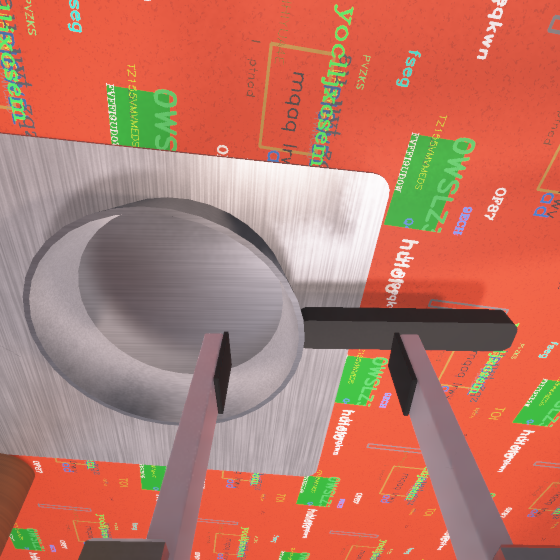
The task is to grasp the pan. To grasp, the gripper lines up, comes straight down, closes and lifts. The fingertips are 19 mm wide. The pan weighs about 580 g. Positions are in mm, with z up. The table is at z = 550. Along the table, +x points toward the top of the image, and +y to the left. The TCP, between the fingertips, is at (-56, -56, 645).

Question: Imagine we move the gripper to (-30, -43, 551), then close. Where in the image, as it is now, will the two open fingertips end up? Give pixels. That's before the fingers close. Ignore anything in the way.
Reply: (226, 206) and (338, 206)

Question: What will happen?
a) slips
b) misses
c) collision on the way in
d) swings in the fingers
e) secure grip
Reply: c

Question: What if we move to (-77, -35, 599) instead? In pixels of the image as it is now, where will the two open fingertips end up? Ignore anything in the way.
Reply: (206, 318) and (327, 318)

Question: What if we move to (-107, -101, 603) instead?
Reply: (323, 365) and (438, 365)

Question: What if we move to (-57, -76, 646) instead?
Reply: (278, 351) and (439, 352)

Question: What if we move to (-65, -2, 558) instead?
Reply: (163, 263) and (269, 263)
